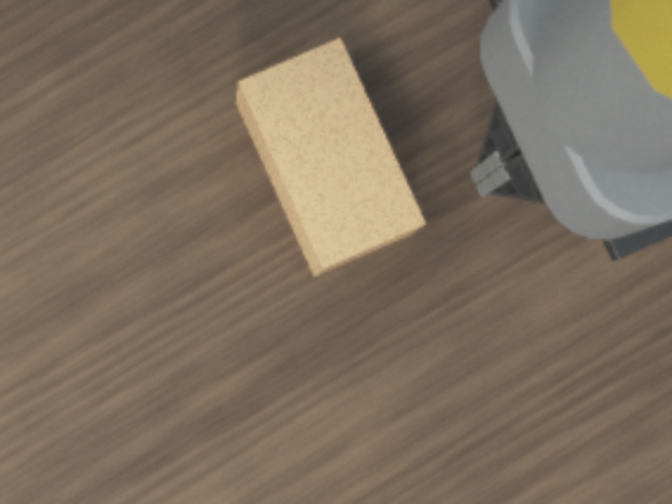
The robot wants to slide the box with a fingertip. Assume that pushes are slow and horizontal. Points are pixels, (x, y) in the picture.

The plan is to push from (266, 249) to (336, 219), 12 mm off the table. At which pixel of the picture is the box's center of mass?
(326, 160)

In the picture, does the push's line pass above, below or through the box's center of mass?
Below it

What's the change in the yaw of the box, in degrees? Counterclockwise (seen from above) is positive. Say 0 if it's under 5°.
21
